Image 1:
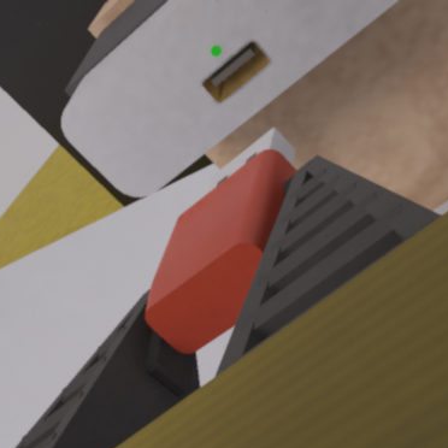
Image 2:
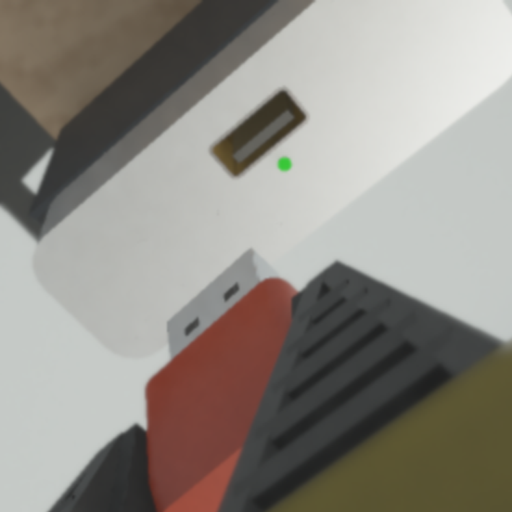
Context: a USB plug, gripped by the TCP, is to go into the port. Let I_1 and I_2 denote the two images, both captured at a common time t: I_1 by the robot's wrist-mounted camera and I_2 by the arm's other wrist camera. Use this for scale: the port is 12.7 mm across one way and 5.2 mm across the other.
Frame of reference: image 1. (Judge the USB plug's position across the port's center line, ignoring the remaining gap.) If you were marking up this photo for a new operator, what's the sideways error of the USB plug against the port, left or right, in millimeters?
Right, 4 mm
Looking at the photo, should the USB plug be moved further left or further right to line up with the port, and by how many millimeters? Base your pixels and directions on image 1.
Further left, 4 mm
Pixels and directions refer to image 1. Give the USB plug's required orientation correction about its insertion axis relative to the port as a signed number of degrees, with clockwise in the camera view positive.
2°
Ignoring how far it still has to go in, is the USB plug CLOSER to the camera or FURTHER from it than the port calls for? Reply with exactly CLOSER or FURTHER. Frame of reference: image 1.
CLOSER
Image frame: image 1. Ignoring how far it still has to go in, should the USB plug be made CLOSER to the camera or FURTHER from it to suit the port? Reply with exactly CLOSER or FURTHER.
FURTHER
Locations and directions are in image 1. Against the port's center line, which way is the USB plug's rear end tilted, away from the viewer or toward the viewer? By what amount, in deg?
1° away
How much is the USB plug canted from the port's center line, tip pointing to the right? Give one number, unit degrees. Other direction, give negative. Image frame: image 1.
5
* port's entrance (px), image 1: (235, 72)
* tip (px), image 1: (252, 163)
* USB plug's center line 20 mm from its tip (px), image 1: (232, 236)
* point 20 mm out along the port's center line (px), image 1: (229, 114)
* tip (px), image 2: (222, 298)
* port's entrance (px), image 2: (258, 133)
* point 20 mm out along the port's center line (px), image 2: (262, 189)
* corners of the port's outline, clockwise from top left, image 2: (210, 149), (283, 87), (308, 117), (235, 178)
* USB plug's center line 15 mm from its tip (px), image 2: (235, 370)
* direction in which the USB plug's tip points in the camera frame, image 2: [-0.10, -0.55, 0.83]
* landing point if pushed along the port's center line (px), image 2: (224, 152)
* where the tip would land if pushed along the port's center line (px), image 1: (261, 59)
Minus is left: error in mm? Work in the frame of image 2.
-5 mm
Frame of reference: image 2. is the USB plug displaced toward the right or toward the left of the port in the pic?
toward the left
